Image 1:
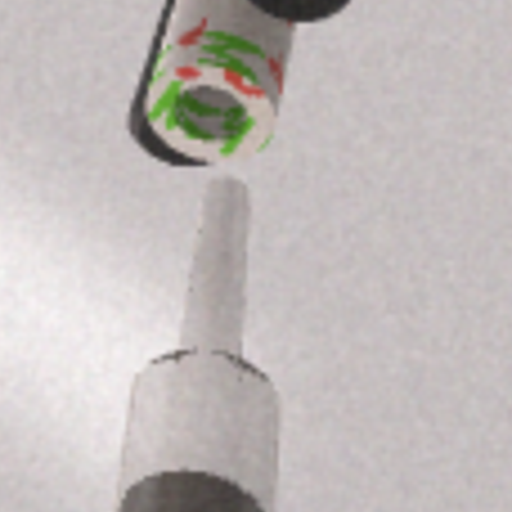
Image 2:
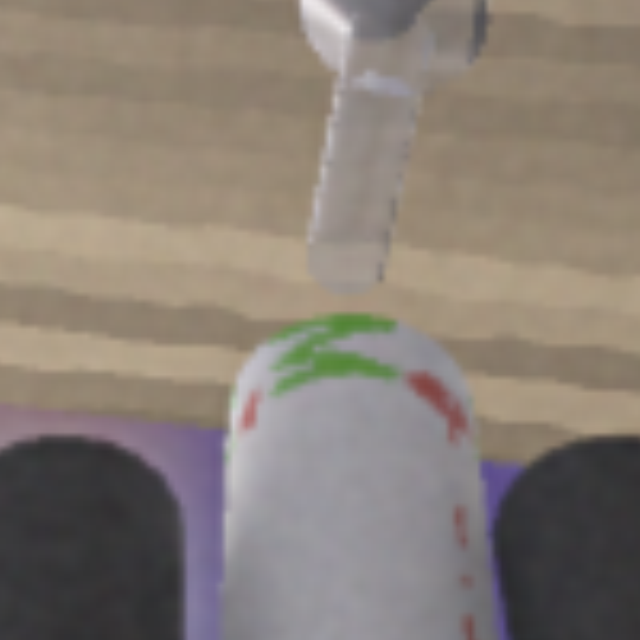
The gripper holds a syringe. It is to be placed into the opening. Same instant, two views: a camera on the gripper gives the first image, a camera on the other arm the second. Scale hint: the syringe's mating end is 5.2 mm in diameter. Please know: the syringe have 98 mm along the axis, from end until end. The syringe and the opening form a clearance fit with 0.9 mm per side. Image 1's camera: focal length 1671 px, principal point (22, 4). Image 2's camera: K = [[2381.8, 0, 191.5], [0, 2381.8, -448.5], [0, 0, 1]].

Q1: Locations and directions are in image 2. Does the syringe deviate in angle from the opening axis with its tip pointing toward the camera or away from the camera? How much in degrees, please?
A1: Away, 2 deg

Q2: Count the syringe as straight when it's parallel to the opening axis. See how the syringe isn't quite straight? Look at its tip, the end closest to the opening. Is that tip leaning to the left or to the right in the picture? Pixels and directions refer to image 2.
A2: Left

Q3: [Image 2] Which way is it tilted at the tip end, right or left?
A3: left

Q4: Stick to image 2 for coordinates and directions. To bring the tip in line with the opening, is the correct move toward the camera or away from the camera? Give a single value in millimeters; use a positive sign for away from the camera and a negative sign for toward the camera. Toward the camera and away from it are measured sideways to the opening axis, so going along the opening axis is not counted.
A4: 3.3

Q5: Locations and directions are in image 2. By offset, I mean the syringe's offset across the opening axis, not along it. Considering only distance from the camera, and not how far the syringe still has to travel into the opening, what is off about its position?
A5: It is too close to the camera

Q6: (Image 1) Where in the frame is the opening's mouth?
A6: (209, 114)

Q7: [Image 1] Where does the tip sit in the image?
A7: (226, 194)

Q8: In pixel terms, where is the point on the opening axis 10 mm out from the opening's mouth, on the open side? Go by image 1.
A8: (190, 192)

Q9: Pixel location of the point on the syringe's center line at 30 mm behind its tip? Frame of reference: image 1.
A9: (199, 457)

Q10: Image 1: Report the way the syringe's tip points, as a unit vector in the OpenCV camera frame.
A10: [0.17, -0.55, 0.82]

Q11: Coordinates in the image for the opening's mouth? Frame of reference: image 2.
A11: (351, 417)

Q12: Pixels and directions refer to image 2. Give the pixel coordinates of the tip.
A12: (345, 261)

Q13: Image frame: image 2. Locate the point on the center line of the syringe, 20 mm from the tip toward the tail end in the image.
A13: (386, 55)

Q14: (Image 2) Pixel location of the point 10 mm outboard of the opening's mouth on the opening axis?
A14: (348, 294)

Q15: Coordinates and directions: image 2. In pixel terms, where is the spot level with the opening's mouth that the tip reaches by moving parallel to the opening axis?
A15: (348, 359)

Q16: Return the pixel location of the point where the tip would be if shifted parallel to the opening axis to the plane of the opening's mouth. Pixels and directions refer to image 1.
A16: (240, 132)

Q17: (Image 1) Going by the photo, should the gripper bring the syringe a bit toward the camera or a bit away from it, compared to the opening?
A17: A bit toward the camera, 1.2 mm.

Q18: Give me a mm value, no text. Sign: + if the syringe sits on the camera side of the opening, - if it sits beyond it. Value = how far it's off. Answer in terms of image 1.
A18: -1.2
